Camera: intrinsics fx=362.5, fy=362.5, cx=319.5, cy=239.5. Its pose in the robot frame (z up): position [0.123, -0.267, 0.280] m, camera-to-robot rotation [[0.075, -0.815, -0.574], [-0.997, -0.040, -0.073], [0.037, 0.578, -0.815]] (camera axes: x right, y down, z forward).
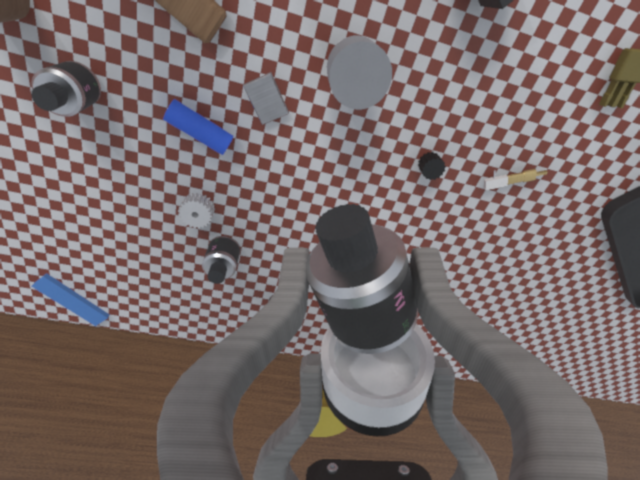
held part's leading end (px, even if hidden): [373, 317]
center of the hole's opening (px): [376, 351]
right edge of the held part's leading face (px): [412, 317]
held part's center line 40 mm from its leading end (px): [344, 230]
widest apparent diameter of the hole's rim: 88 px
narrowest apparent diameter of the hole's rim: 75 px
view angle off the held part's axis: 37°
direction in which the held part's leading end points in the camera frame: [0.29, 0.72, 0.63]
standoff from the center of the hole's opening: 16.3 mm
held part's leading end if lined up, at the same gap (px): [379, 324]
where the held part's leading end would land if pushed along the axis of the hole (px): [371, 344]

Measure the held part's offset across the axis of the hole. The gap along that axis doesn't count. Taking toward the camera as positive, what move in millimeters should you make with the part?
2.5 mm

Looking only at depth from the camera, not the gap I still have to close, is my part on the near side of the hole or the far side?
It's on the far side.

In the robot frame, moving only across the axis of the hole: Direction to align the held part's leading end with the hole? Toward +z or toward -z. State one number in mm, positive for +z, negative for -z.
2.9

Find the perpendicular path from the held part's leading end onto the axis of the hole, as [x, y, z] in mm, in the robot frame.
[-0.1, -1.6, 2.9]

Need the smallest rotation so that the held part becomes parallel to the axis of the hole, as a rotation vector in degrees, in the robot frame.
[1, 0, -15]

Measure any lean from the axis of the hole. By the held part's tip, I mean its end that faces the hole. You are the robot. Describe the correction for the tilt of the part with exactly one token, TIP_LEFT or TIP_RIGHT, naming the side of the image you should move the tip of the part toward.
TIP_LEFT

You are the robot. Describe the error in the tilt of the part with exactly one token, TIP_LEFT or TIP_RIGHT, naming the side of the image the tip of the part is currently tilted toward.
TIP_RIGHT
